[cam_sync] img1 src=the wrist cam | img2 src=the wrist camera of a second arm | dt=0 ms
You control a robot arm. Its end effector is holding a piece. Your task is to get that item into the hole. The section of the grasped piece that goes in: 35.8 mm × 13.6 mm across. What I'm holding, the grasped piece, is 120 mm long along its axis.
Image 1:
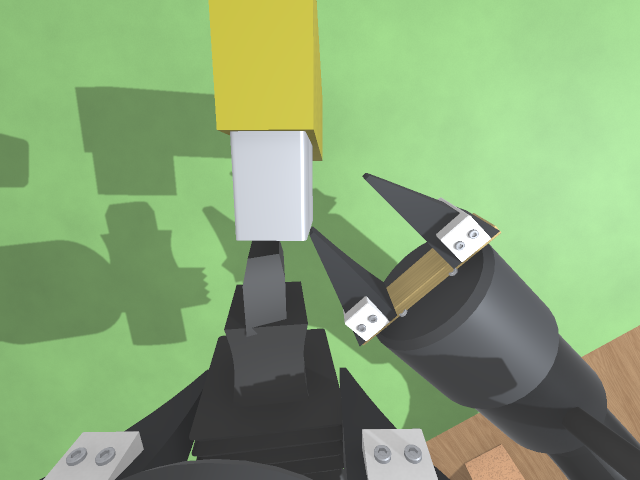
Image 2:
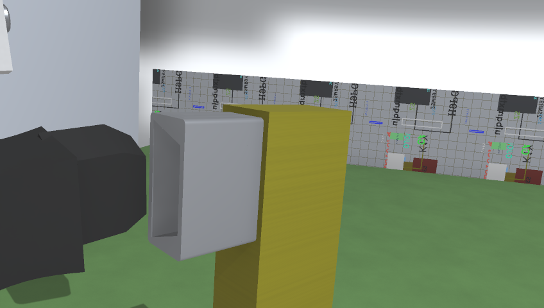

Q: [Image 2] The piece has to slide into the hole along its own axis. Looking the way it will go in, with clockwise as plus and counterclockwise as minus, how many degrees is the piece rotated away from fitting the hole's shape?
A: +9°
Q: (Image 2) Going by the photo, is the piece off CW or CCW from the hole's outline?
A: It's off 9° CW.
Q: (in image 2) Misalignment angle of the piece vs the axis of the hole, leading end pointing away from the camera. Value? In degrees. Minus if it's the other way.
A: -2
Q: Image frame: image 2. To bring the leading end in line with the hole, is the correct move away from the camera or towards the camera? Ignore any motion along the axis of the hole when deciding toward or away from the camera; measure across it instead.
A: Towards
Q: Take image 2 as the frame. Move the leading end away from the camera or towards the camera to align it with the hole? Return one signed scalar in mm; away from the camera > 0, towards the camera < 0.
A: -5.5
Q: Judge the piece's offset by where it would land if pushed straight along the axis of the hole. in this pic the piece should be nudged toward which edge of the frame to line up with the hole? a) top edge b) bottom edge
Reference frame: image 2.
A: b
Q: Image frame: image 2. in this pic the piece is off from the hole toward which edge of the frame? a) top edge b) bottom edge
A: a
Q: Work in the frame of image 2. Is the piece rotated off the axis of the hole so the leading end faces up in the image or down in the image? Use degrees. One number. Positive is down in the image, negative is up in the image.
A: -6
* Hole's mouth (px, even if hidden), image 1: (281, 228)
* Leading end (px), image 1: (264, 245)
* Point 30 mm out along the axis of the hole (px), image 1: (283, 304)
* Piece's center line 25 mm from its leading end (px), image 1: (268, 305)
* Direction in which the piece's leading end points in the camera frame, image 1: [0.00, -0.95, -0.30]
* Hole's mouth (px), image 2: (165, 185)
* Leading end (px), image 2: (138, 179)
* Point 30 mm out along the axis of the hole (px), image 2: (67, 198)
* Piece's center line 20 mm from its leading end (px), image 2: (74, 194)
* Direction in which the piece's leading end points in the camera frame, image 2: [0.74, -0.17, 0.65]
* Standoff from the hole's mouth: 6.1 mm
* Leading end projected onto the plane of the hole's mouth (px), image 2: (155, 177)
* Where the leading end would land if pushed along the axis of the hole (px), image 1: (264, 228)
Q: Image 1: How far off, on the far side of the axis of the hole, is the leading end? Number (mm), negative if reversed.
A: -0.1
